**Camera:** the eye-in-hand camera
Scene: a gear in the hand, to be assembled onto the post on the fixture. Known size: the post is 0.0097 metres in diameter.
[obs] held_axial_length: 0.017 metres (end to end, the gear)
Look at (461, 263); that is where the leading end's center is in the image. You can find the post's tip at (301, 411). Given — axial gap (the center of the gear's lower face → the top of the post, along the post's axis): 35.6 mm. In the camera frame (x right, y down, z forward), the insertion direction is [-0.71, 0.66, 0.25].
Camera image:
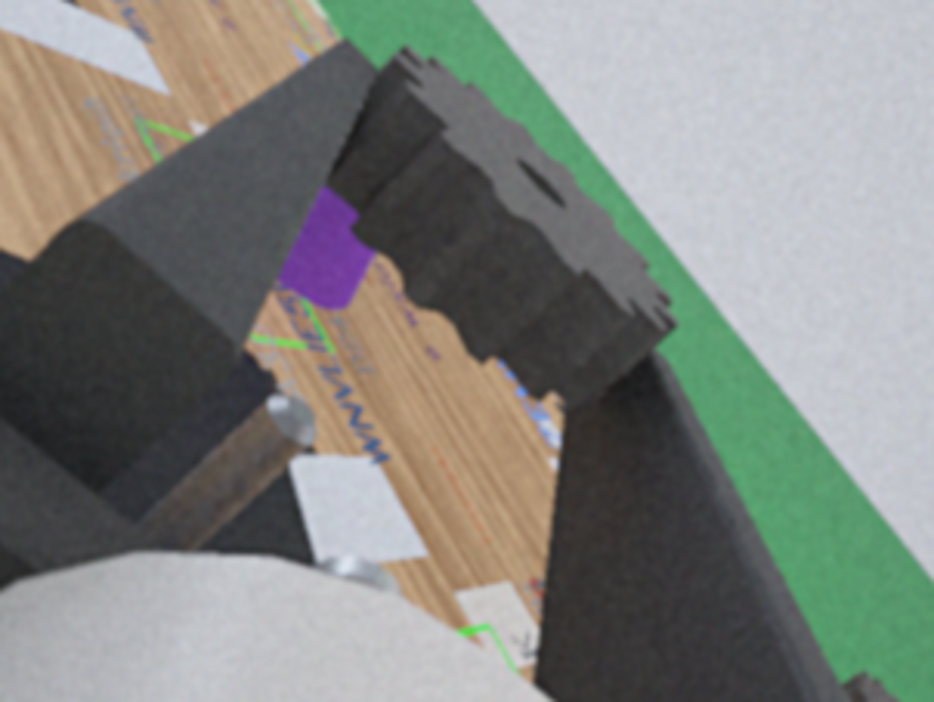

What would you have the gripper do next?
It's lined up and straight, so push it straight on.
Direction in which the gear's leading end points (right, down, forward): [-0.69, 0.68, 0.22]
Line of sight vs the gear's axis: 74°
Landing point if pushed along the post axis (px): (301, 411)
